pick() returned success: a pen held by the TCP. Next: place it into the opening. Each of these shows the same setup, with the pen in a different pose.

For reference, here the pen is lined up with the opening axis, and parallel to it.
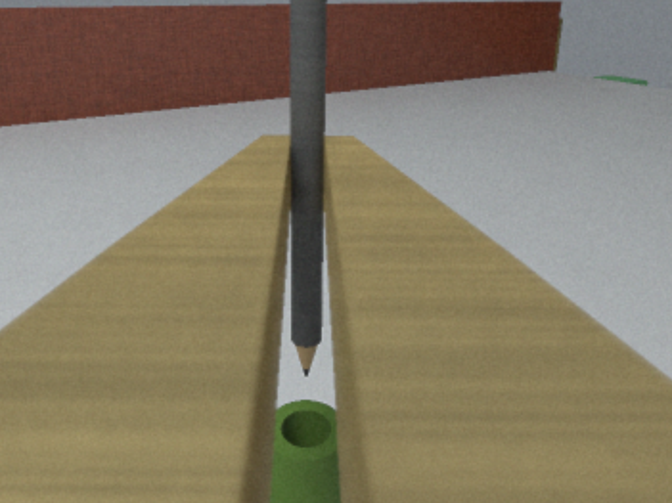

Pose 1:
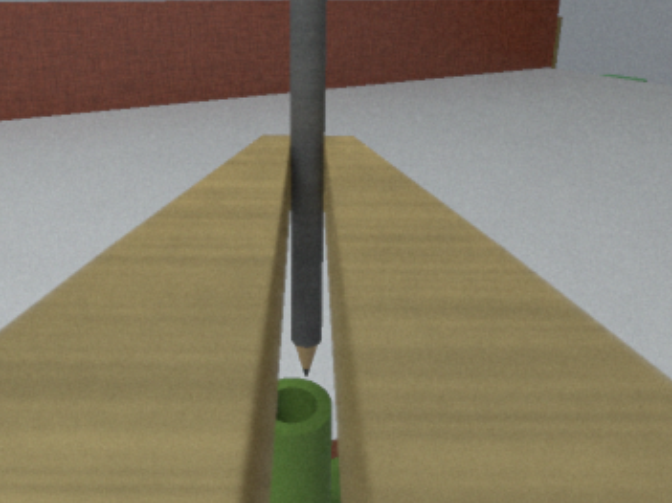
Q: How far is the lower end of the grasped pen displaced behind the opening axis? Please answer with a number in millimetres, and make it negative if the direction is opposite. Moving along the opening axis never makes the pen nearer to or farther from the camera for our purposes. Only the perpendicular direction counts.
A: -0.2

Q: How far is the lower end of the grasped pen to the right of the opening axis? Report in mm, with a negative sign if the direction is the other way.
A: 3.5
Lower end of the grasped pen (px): (306, 375)
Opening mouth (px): (291, 404)
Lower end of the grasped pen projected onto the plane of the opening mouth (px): (306, 405)
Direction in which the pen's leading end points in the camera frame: [0.00, 0.96, 0.28]

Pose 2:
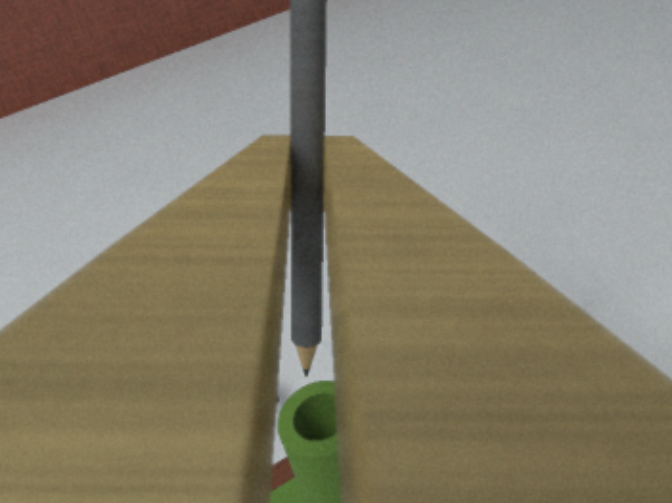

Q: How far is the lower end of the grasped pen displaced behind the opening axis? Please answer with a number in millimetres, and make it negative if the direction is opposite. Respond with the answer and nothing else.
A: 9.5
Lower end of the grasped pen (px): (306, 375)
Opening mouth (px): (319, 416)
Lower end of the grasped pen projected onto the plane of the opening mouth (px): (309, 384)
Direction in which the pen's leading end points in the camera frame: [0.00, 0.96, 0.28]

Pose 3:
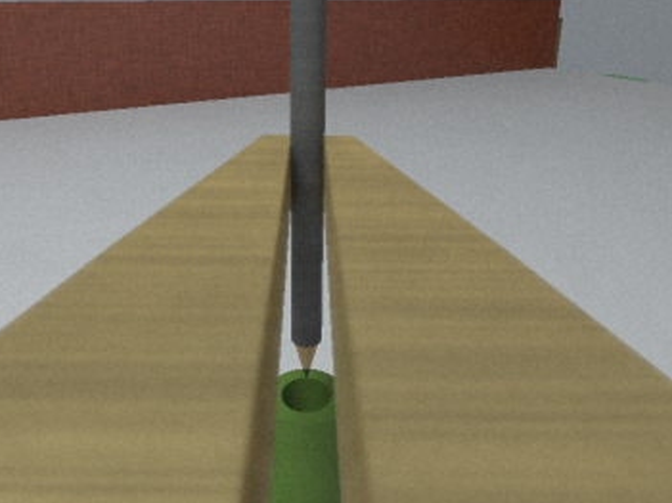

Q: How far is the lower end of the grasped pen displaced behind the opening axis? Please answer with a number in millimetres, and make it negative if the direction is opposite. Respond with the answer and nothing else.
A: -2.5

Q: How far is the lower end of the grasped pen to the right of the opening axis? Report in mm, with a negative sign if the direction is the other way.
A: 0.1
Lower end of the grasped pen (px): (306, 375)
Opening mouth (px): (305, 394)
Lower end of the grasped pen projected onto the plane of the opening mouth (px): (306, 401)
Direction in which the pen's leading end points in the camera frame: [0.00, 0.96, 0.28]

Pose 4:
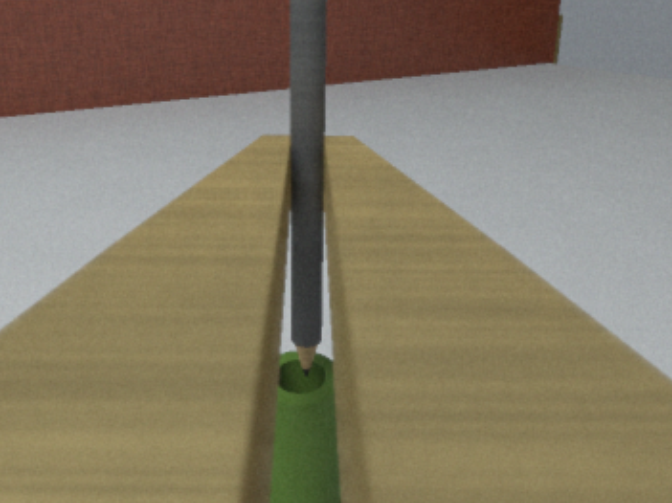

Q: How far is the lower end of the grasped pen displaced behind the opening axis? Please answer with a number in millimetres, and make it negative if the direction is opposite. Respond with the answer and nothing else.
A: -0.1

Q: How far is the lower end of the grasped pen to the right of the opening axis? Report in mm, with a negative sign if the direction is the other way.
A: 1.5
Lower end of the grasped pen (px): (306, 375)
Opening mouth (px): (300, 375)
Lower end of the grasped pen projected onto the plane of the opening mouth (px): (306, 376)
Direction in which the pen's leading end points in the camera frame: [0.00, 0.96, 0.28]

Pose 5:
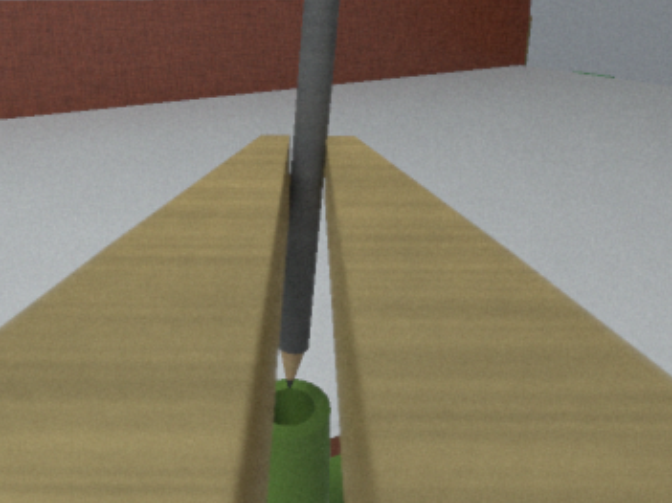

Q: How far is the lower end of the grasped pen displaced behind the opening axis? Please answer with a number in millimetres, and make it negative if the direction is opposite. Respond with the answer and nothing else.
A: -2.1

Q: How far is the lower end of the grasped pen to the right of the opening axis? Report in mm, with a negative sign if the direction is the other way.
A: 0.2
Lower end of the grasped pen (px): (289, 387)
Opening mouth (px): (288, 406)
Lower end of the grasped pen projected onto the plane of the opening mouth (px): (289, 412)
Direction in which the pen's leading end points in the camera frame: [-0.08, 0.98, 0.18]
